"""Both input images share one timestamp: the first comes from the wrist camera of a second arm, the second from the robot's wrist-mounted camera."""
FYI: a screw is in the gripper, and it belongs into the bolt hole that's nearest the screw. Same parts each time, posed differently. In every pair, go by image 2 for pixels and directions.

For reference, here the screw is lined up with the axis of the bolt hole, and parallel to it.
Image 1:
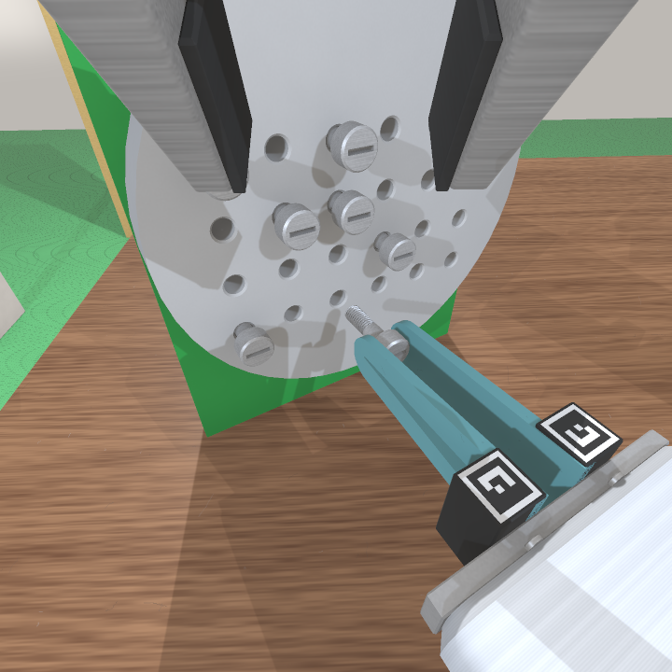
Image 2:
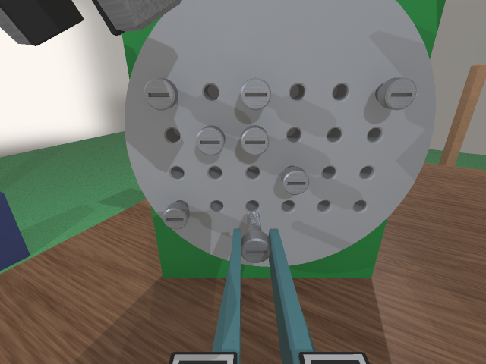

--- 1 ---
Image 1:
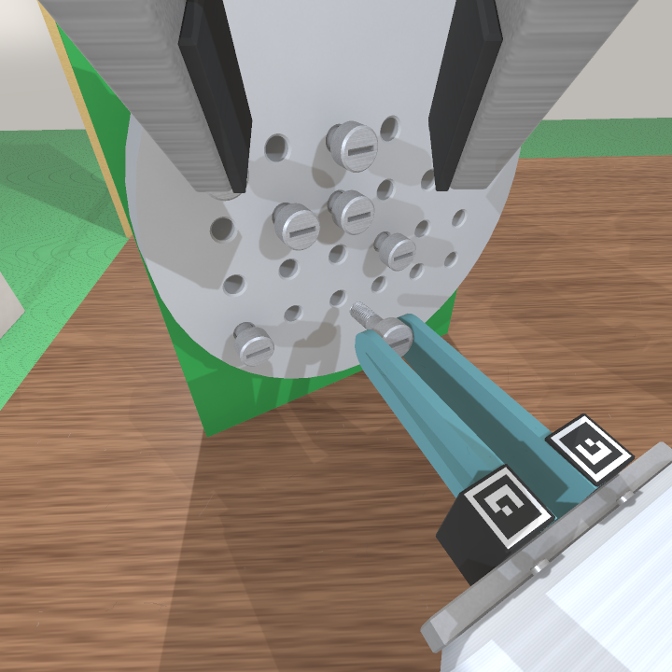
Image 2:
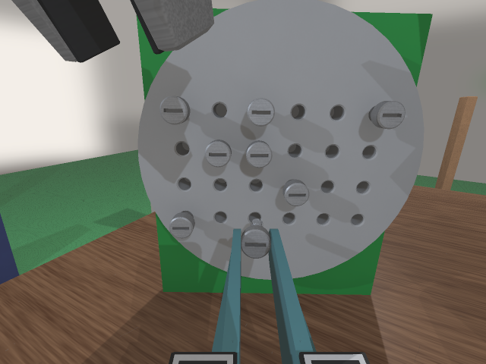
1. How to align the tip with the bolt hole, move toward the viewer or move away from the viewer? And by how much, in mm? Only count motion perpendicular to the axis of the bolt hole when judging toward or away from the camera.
3.8 mm away
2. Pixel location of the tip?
(256, 224)
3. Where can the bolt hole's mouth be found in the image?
(255, 218)
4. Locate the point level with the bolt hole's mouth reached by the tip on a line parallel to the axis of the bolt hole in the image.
(255, 213)
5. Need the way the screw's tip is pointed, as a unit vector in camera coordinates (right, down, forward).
[0.08, -0.12, 0.99]

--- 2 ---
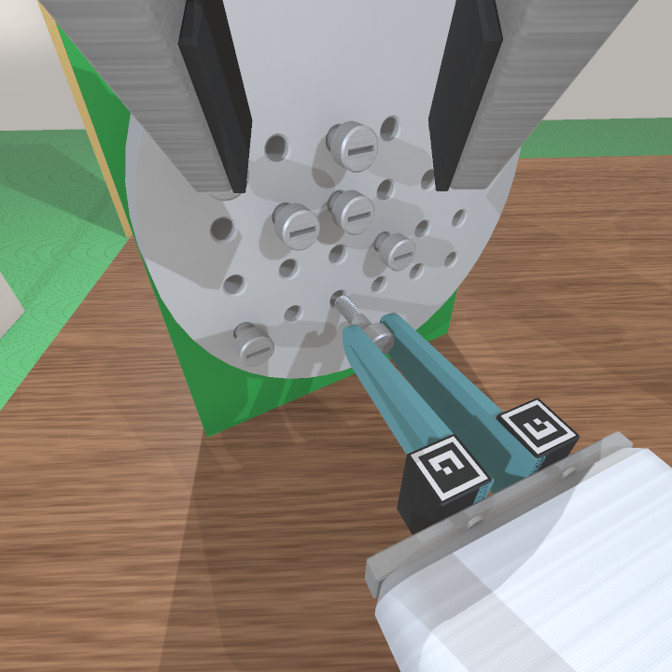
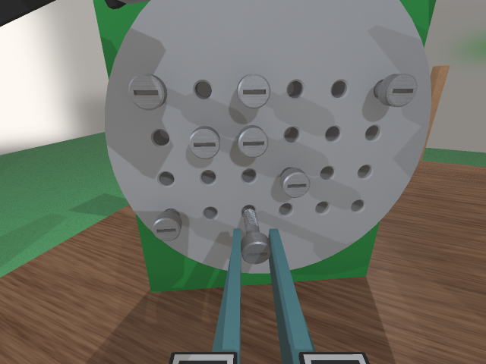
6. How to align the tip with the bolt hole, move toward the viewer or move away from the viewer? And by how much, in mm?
0.2 mm away
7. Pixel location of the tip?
(249, 213)
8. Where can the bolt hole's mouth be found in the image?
(249, 211)
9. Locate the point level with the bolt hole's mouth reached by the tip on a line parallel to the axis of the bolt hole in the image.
(249, 211)
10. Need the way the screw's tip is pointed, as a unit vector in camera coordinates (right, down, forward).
[-0.08, -0.48, 0.87]
